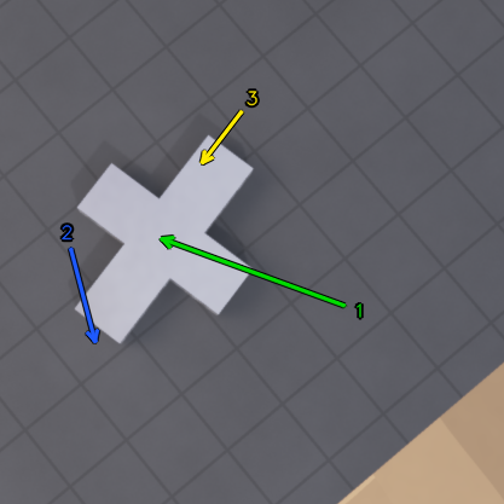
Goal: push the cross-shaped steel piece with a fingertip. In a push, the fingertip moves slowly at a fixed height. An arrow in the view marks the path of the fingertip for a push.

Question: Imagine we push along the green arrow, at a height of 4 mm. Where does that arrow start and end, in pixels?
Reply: From [344, 305] to [162, 238]

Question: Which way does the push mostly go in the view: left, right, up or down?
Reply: left

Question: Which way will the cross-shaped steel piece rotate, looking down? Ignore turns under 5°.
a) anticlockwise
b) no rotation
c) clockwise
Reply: b
